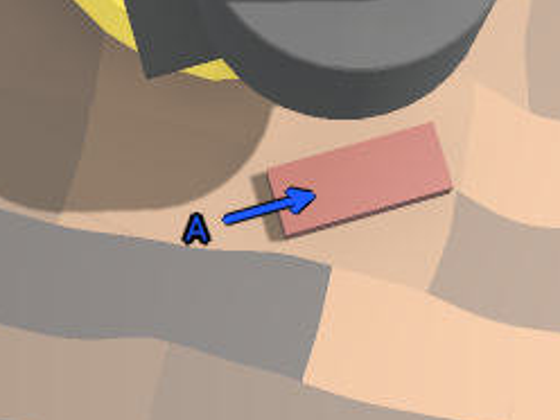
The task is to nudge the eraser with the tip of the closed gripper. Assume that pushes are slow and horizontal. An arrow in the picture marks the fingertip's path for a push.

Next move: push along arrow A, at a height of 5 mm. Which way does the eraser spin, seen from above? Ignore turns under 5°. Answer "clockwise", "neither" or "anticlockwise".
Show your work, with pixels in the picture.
The push goes from (226, 219) to (309, 196).
In the picture, it goes mostly right.
The center of mass is at (358, 181).
The push's line passes through the center of mass.
Pushing right, through the center of mass, slides it with almost no turn.
Answer: neither
